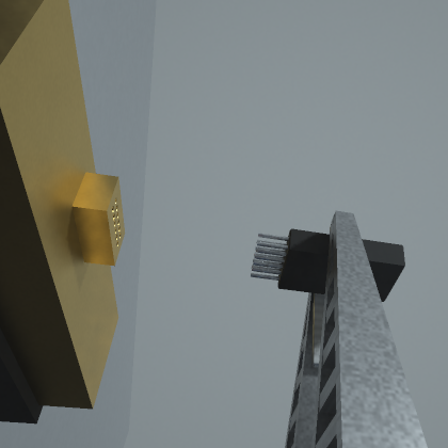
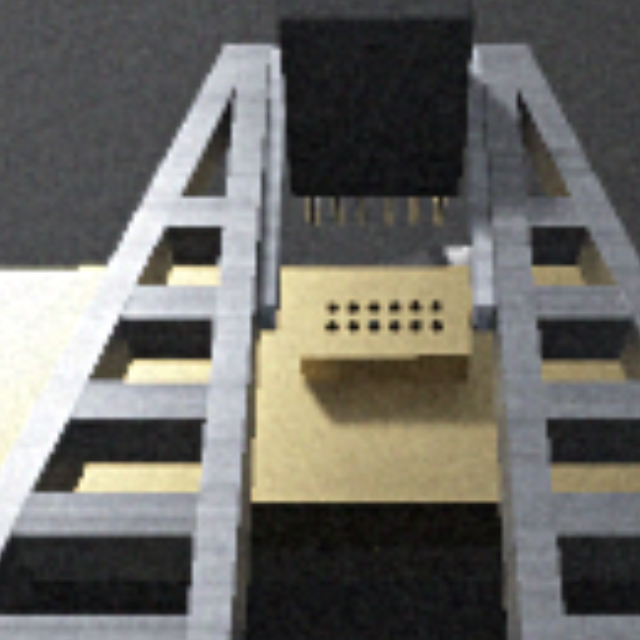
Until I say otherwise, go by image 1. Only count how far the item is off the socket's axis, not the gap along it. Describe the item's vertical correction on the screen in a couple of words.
Move it up
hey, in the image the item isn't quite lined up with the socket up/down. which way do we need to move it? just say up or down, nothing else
up
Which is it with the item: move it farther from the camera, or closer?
Move it farther from the camera, 3.5 mm.
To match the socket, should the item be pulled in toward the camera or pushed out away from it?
Pushed out
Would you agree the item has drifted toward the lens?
Yes
